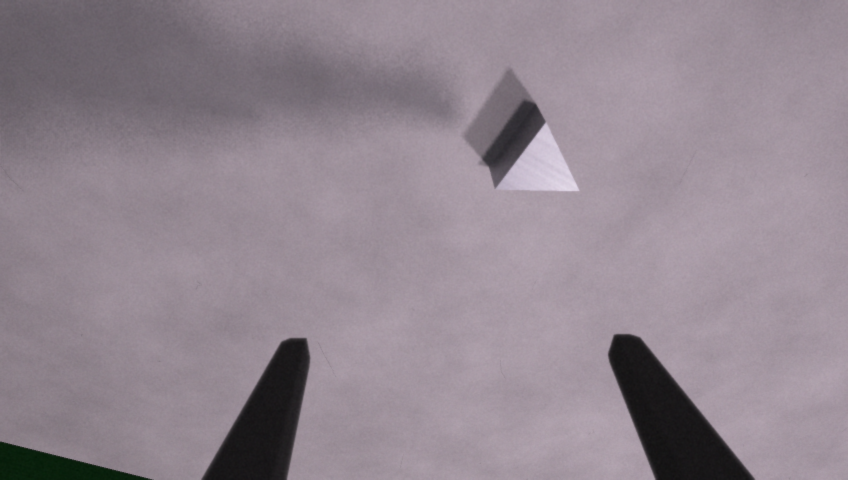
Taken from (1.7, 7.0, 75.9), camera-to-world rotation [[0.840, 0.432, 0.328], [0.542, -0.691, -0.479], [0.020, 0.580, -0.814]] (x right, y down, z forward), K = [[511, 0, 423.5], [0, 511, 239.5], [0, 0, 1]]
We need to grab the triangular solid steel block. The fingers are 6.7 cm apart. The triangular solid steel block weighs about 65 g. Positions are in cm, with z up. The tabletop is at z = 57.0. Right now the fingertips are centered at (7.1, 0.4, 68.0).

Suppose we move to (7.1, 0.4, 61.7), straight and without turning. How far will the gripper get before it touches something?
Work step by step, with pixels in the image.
Path of the gripper's tip: (460, 346) to (445, 199)
Height above the table: 11.0 cm to 4.7 cm
Nothing is in the way.
Answer: All the way

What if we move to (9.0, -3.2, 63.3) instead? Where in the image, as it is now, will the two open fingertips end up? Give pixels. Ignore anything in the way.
(336, 327) and (532, 324)

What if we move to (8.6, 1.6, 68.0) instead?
(397, 341) and (700, 337)
